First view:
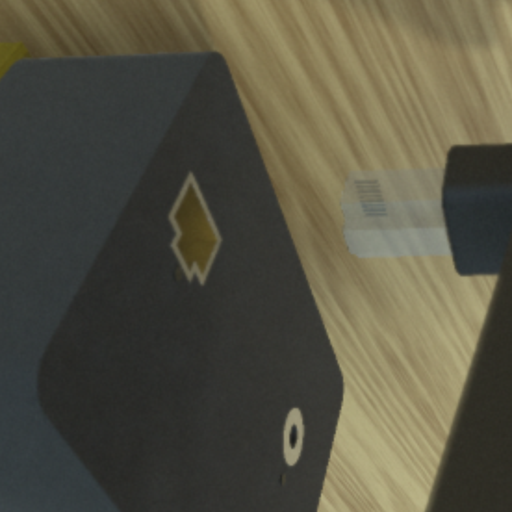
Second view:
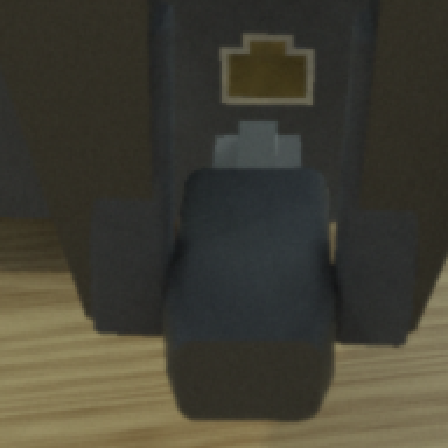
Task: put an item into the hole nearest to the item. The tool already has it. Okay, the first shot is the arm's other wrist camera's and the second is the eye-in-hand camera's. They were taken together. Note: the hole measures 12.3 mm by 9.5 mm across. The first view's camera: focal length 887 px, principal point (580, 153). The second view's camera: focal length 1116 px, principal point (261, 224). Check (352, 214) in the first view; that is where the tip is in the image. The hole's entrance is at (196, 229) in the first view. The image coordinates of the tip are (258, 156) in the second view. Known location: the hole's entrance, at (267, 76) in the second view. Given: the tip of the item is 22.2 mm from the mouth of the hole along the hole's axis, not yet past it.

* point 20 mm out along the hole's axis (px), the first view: (332, 224)
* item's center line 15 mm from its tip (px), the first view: (453, 211)
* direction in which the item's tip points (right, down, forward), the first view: [-1.00, 0.04, 0.03]
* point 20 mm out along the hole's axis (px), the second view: (265, 131)
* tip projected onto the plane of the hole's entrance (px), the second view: (261, 92)
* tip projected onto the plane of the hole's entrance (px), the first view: (204, 219)

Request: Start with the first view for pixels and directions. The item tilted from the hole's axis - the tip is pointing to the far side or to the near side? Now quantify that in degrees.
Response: 0°

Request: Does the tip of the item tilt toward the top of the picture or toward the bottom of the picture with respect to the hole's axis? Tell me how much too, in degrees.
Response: 0°

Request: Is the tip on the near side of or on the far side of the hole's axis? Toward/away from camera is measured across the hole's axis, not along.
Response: far side

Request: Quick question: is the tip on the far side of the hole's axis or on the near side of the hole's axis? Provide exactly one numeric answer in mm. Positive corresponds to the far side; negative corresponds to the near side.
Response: 2.6
